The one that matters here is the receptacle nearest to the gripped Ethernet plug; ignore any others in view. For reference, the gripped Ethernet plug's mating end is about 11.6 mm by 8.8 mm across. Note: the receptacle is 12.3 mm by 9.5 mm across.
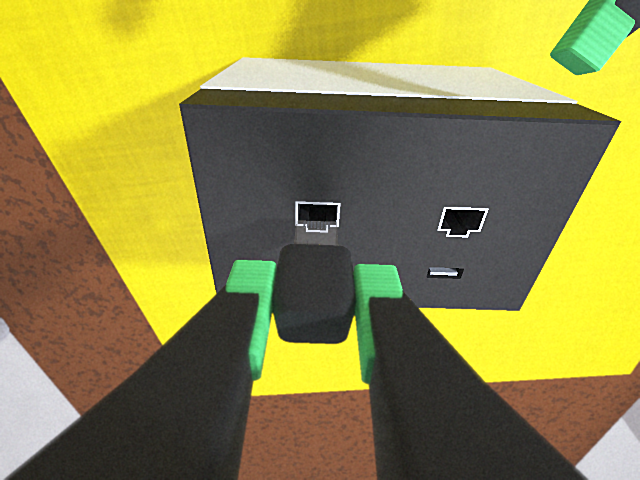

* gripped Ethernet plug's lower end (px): (316, 230)
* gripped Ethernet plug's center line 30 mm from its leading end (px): (313, 304)
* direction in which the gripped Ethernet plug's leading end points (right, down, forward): [0.01, -0.57, 0.82]
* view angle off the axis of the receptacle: 31°
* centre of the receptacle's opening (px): (317, 214)
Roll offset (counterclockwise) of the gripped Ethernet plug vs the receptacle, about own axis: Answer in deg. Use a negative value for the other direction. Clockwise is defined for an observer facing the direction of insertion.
0
